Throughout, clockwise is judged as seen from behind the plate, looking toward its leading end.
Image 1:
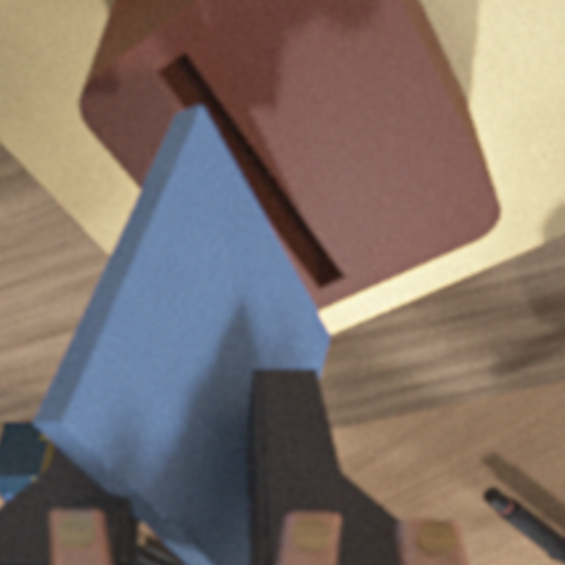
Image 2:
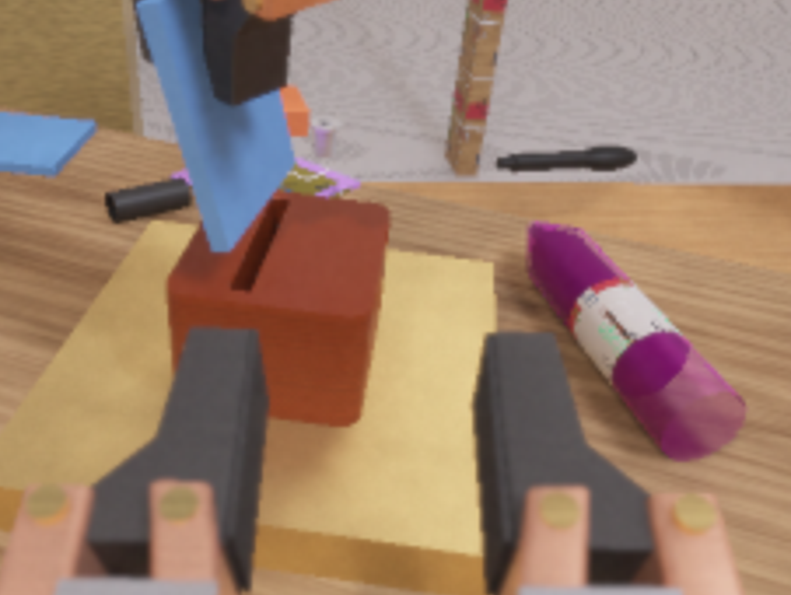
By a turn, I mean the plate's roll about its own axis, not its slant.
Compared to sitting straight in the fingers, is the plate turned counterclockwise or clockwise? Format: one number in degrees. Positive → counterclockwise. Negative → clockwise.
+30
